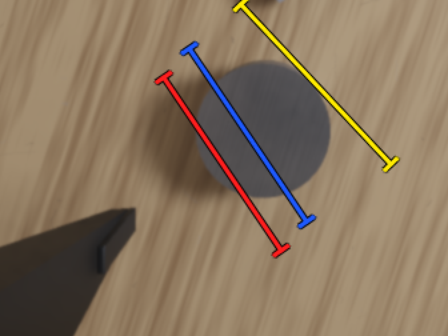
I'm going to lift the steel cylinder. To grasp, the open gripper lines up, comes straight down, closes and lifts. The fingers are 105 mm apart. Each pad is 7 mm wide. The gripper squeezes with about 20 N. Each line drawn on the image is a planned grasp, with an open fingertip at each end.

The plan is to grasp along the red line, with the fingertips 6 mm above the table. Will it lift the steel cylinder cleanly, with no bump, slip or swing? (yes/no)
no
